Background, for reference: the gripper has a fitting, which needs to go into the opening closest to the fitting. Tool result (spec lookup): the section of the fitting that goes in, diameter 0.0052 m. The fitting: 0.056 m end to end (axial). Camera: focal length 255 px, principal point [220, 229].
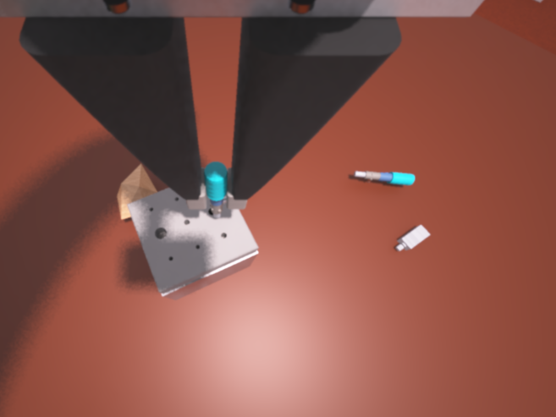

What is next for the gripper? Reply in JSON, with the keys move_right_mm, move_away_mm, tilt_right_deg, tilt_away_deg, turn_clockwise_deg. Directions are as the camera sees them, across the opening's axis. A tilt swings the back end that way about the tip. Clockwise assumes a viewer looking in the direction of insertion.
{"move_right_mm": -3.2, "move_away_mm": 5.4, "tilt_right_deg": 0, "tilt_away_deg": 0, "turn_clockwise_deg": 0}
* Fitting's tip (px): [217, 214]
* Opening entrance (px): [212, 211]
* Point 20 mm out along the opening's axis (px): [211, 199]
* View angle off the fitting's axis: 21.7°
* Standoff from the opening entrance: 7.3 mm
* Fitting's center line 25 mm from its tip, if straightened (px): [216, 199]
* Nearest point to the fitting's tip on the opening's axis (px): [212, 207]
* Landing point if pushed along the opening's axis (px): [217, 218]
